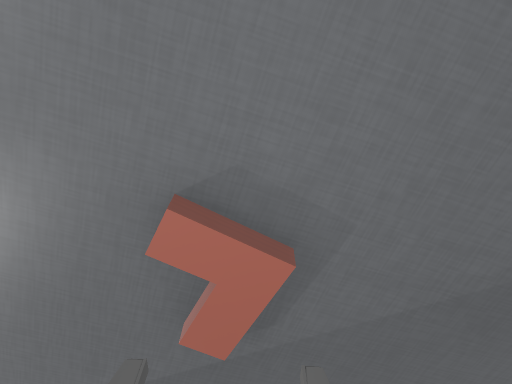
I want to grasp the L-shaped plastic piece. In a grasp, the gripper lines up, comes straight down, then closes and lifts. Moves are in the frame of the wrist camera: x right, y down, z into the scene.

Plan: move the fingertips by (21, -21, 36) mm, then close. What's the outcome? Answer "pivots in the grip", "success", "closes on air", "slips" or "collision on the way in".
closes on air

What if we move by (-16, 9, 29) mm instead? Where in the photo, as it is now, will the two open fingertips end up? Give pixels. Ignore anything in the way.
(131, 349) and (249, 354)

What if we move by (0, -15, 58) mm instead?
(187, 270) and (284, 274)

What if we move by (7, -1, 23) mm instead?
(188, 328) and (312, 333)
